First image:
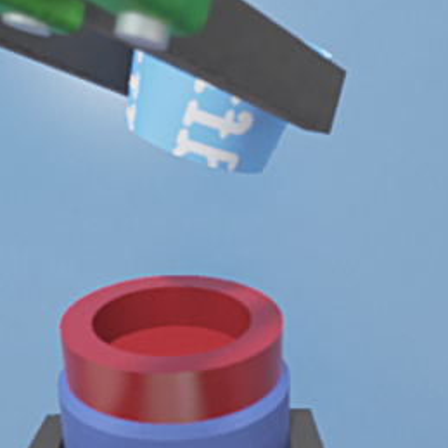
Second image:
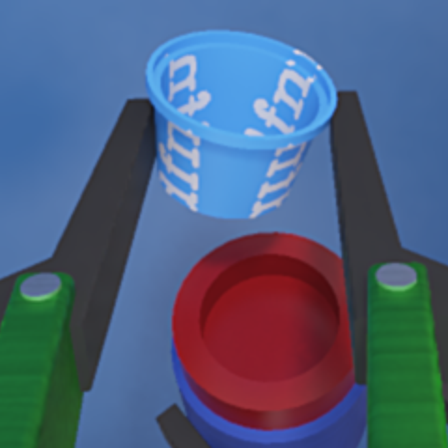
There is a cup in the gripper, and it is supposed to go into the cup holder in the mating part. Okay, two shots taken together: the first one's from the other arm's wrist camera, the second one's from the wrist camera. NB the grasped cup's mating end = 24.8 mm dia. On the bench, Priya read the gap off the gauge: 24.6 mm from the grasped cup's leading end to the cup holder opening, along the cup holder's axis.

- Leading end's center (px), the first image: [196, 144]
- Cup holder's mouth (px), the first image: [171, 318]
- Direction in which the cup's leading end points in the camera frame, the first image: [-0.32, 0.83, 0.45]
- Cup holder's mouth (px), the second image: [269, 314]
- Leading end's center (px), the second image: [224, 172]
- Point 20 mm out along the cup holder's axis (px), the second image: [263, 258]
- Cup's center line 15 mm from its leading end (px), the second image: [237, 106]
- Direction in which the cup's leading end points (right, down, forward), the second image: [-0.18, 0.82, 0.55]
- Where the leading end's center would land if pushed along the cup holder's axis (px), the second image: [234, 245]
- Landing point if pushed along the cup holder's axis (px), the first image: [199, 279]
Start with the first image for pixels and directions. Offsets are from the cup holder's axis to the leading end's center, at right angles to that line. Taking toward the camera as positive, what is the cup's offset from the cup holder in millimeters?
-16.4 mm
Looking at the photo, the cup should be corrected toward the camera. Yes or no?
Yes
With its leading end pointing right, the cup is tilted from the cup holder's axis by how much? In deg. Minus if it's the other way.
-19
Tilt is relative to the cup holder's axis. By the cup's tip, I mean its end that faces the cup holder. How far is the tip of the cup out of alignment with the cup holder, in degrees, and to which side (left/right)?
19 degrees, left
